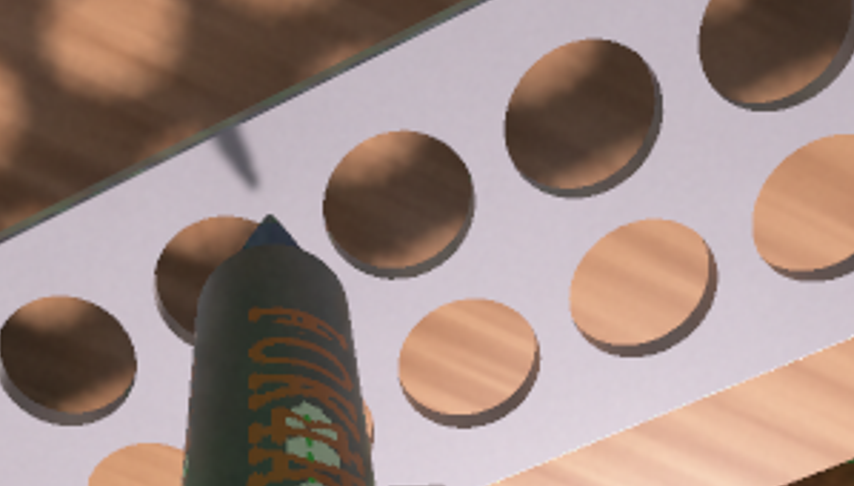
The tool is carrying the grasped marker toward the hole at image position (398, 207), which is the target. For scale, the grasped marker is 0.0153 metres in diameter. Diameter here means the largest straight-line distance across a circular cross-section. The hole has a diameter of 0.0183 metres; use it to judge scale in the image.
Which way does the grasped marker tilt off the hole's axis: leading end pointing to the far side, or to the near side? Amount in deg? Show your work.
Leading end at (270, 220)
50 mm back along its center line: (276, 418)
If it were straight, that would be at (276, 418)
The difference has a component of 0.0 px to the far side
At about 10.31 px/mm, that's 0.0 / 10.31 = 0.0 mm
Its back end leans asin(0.0 / 50) = 0° that way
Answer: 0°
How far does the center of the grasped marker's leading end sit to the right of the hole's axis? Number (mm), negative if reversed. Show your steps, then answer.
Leading end at (270, 220), hole at (398, 207)
Gap along the axis ≈ 2.9 mm
Pushed straight in, it lands at (269, 212)
Its miss has a component of 128.6 px left
Scale that way ≈ 8.39 px/mm
Offset = 128.6 / 8.39 = 15.3 mm
Answer: -15.3
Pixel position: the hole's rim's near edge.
(389, 131)
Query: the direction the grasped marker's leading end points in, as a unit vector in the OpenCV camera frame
[0.00, -0.54, 0.84]
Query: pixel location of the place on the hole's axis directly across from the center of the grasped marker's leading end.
(401, 215)
